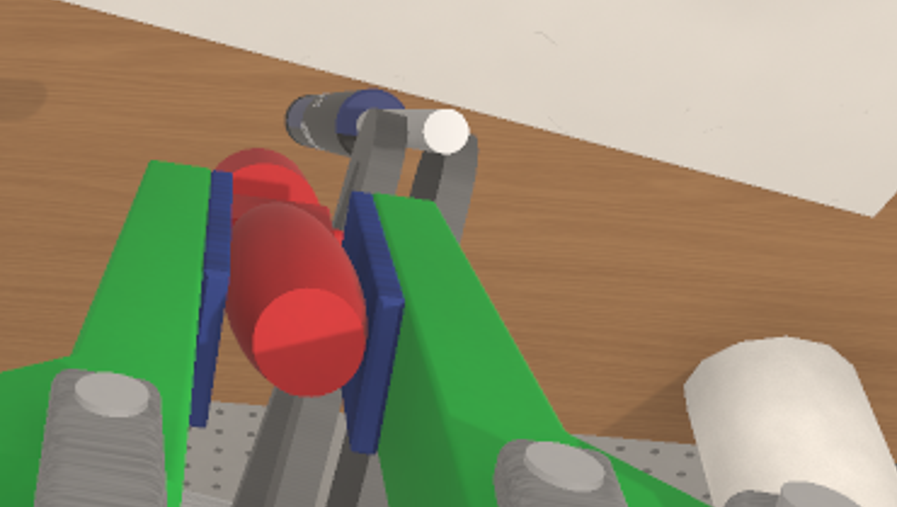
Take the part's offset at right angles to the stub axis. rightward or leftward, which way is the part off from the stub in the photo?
leftward

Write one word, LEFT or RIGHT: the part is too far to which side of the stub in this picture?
LEFT

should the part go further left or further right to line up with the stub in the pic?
further right

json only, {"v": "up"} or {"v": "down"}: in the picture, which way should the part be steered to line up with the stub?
{"v": "up"}

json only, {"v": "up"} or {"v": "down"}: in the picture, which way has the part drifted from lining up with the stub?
{"v": "down"}

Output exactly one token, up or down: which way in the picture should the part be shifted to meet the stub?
up

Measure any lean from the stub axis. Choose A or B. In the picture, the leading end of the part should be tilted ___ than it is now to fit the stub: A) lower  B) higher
A

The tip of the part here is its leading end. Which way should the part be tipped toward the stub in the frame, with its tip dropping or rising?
dropping

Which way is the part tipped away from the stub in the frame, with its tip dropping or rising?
rising
